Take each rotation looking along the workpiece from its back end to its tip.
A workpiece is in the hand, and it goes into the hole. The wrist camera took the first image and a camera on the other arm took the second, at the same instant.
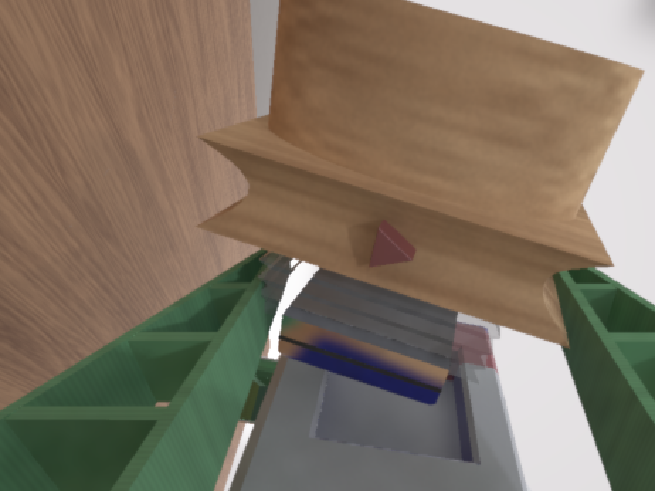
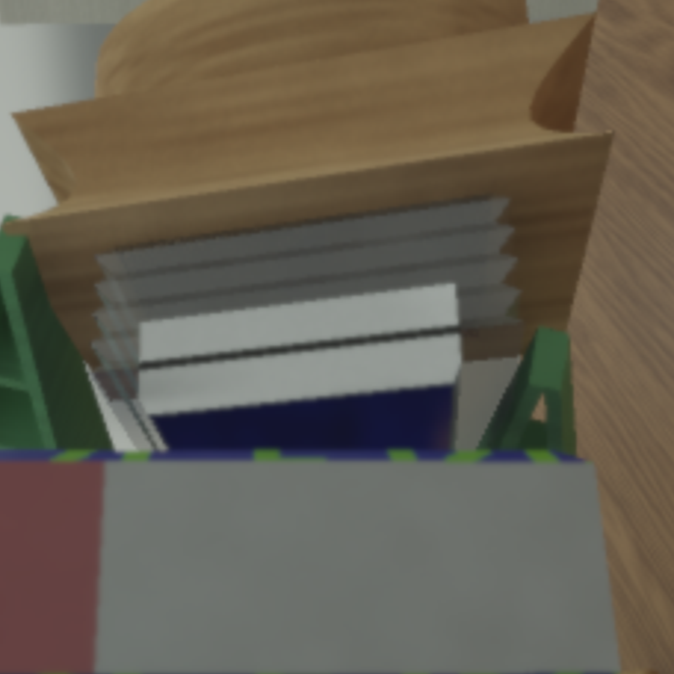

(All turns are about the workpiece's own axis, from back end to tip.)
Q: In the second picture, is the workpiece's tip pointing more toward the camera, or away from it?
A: toward
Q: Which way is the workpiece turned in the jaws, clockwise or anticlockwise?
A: clockwise
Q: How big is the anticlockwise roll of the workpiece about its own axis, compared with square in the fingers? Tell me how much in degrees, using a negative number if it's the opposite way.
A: -11
